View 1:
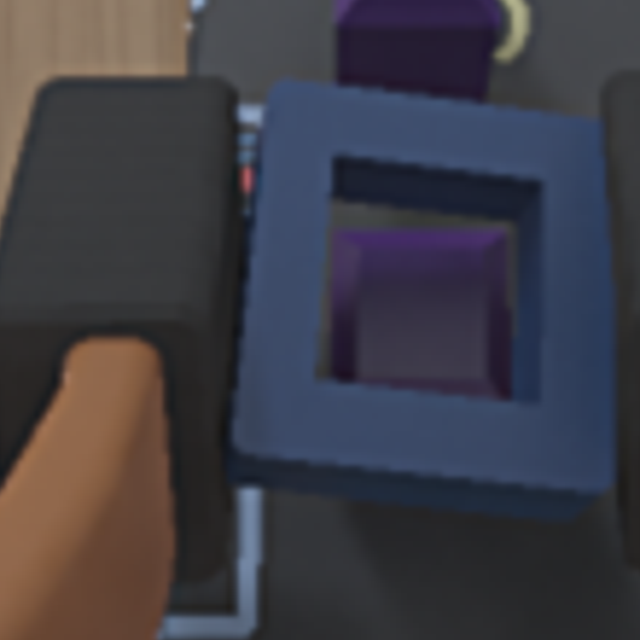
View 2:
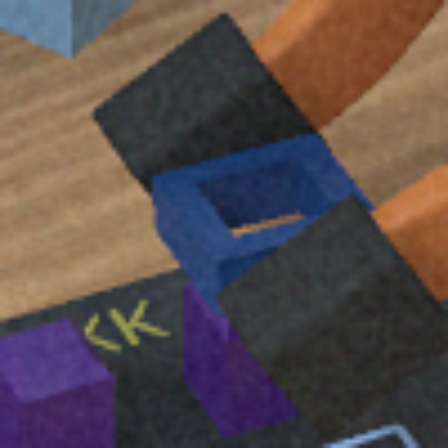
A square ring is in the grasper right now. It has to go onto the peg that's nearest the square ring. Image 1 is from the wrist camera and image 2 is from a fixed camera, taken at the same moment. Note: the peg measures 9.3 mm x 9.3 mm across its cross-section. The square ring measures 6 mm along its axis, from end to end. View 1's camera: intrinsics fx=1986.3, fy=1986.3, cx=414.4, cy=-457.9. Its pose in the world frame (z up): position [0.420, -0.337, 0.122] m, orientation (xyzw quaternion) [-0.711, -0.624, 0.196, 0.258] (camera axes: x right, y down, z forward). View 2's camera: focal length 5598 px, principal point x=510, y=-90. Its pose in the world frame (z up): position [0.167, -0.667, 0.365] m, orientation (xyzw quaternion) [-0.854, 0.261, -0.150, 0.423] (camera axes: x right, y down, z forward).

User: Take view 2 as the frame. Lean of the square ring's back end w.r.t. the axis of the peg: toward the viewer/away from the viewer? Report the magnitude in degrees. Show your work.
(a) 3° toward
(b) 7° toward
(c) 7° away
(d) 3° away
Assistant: If it were straight, the square ring would be seen about 50° from end-on
It's seen about 57° from end-on
Its back end leans 57 - 50 = 7° away from the viewer, so its bottom points toward the viewer
Final answer: c
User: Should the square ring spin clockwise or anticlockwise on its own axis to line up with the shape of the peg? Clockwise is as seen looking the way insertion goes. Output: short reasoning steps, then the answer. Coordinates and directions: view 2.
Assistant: Across its bottom, its midline runs from x=184, y=273 to x=352, y=230
Matched to the peg, that would run from x=186, y=276 to x=349, y=227
So it's rolled about 4° clockwise
Final answer: anticlockwise
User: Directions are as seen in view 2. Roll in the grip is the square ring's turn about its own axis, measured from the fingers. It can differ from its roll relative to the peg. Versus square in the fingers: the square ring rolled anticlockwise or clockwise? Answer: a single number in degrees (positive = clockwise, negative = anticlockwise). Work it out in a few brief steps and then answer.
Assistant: Across its bottom, its midline runs from x=184, y=273 to x=352, y=230
Square in the fingers, that would run from x=186, y=276 to x=349, y=227
So it's rolled about 4° clockwise
Final answer: +4
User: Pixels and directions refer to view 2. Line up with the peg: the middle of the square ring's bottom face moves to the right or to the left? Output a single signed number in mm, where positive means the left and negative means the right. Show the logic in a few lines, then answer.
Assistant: Bottom at x=268, y=252, peg at x=249, y=287
Gap along the axis ≈ 4.4 mm
Pushed straight on, it lands at x=268, y=287
Its miss has a component of 18.3 px to the right
Scale that way ≈ 10.52 px/mm
Offset = 18.3 / 10.52 = 1.7 mm
Final answer: +1.7
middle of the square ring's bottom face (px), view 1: x=410, y=316
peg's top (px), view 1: x=422, y=311
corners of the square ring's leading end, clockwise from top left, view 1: x=255, y=125, x=581, y=166, x=579, y=525, x=215, y=486
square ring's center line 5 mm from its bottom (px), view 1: x=429, y=284
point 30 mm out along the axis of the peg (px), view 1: x=457, y=76
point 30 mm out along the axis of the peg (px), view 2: x=252, y=38
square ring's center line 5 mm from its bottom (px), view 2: x=265, y=207
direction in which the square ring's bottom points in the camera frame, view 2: [0.03, 0.87, 0.49]
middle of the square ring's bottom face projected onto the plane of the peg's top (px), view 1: x=406, y=343
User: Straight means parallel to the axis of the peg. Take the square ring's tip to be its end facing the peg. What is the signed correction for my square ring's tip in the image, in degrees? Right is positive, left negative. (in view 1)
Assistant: 8°
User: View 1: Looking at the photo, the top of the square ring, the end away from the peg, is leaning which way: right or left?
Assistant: right
